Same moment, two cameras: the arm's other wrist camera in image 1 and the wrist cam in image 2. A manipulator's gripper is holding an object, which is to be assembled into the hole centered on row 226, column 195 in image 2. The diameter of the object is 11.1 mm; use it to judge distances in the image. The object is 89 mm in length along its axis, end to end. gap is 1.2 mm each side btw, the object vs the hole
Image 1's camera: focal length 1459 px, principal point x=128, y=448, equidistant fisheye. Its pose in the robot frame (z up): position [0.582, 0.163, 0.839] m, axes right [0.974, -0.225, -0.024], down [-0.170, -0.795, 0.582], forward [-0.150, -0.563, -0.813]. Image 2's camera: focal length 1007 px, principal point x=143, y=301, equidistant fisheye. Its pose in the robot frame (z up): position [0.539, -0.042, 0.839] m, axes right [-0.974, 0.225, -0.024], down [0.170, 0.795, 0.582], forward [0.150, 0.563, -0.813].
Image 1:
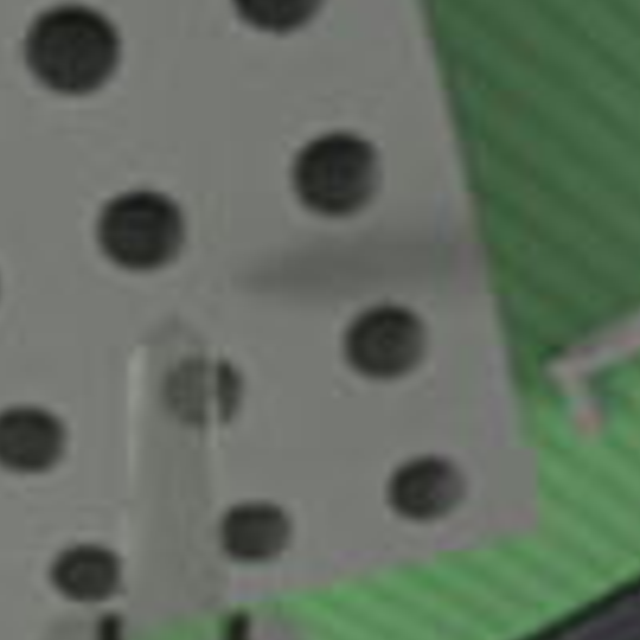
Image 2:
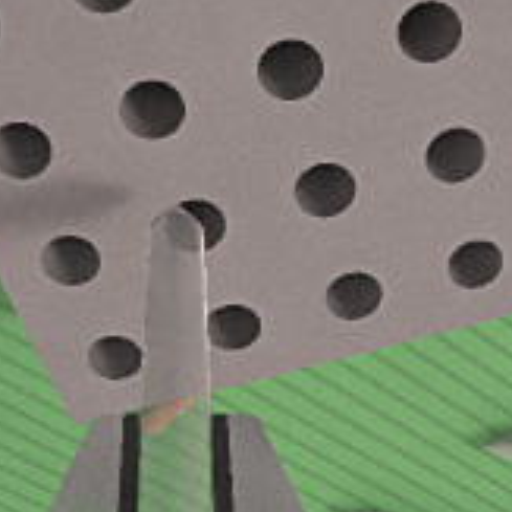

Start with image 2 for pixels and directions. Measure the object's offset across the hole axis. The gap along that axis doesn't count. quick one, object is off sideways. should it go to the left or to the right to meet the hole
to the right

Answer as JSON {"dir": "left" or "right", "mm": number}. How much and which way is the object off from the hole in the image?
{"dir": "left", "mm": 4}

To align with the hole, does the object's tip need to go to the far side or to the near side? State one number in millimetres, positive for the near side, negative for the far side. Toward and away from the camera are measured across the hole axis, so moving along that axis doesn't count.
-10

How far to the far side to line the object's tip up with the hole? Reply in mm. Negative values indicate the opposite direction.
10
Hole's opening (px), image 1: x=141, y=231
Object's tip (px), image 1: x=173, y=324
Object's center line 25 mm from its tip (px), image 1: x=173, y=424
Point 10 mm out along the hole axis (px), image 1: x=140, y=264
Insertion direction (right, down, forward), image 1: [0.02, -0.58, 0.81]
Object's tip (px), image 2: x=175, y=210
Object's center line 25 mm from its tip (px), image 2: x=175, y=279
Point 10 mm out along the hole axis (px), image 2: x=196, y=251
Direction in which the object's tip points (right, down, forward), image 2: [0.02, -0.58, 0.81]
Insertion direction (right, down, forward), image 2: [0.02, -0.58, 0.81]
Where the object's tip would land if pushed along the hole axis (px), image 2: x=174, y=187
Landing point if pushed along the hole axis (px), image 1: x=172, y=289
